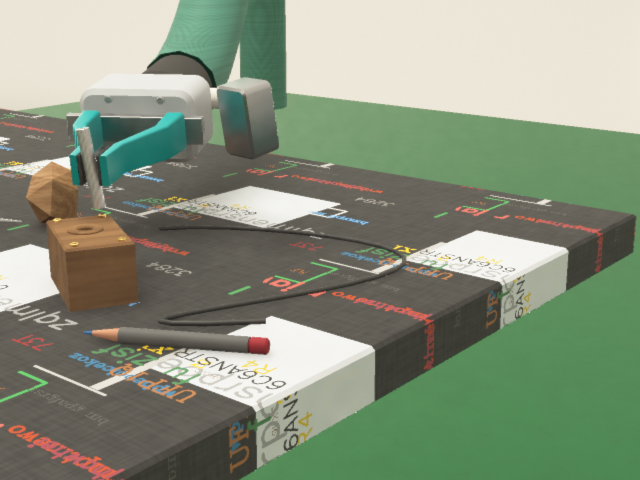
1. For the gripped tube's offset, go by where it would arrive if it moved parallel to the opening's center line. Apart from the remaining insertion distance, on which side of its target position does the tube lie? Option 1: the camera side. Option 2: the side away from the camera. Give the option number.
2

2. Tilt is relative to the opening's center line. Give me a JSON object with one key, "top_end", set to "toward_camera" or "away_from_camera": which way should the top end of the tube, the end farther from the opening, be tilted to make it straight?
{"top_end": "toward_camera"}

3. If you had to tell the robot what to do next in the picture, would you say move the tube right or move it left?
I'd say move it left.

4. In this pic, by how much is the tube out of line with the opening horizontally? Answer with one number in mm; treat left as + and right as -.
-8 mm

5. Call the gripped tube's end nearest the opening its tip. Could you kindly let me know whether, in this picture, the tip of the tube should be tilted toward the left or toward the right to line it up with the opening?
The tip should be tilted toward the left.
